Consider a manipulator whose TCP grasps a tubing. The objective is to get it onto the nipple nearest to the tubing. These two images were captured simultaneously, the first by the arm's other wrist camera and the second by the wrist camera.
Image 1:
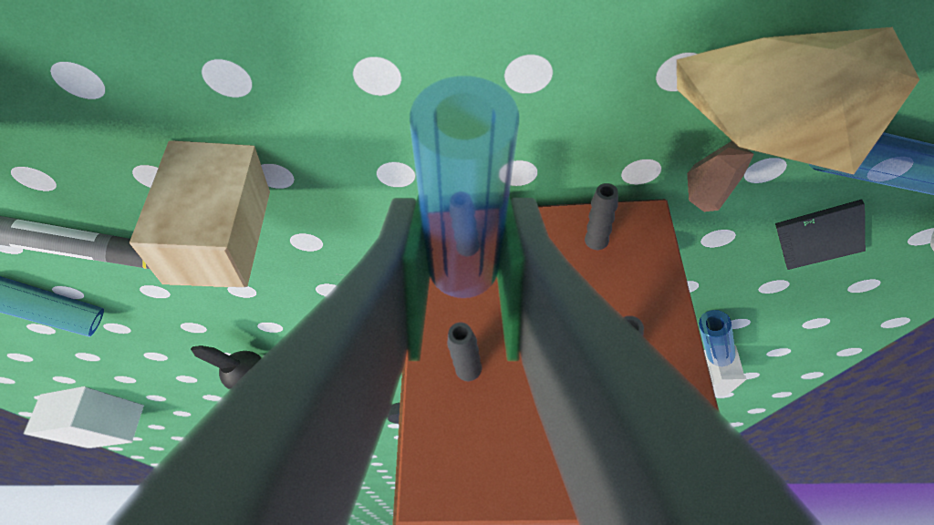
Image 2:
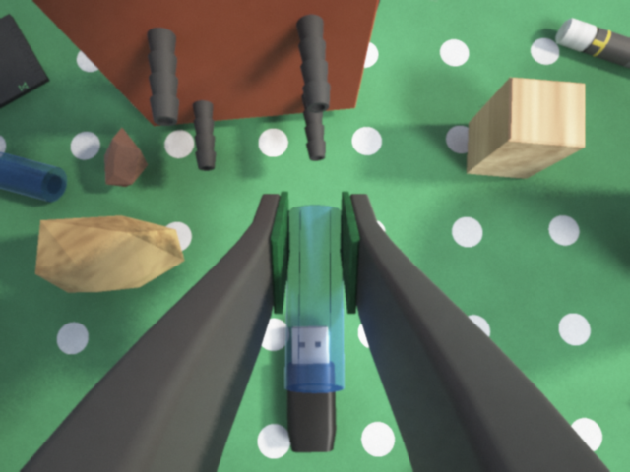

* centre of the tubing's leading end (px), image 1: [463, 266]
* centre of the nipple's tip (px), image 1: [460, 333]
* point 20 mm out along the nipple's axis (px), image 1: [449, 289]
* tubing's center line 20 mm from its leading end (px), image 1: [463, 204]
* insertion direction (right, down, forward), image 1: [0.09, 0.52, 0.85]
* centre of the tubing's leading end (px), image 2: [315, 211]
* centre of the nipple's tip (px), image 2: [318, 107]
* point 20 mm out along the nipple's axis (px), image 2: [326, 190]
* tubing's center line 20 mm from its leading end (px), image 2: [314, 299]
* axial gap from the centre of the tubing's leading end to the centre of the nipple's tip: 24.2 mm
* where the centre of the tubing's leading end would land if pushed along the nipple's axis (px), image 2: [305, 113]
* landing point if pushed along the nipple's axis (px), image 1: [473, 322]
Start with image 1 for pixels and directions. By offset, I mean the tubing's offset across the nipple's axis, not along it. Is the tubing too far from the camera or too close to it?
Too far from the camera, by 1.7 mm.
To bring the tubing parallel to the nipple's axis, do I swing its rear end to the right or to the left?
left
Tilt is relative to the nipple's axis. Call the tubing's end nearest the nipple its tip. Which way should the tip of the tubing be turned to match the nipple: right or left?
Right
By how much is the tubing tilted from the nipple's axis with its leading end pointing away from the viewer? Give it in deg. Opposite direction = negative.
4.9
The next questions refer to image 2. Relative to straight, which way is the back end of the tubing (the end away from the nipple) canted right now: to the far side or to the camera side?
Camera side
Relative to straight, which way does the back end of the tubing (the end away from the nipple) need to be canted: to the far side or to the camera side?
Far side
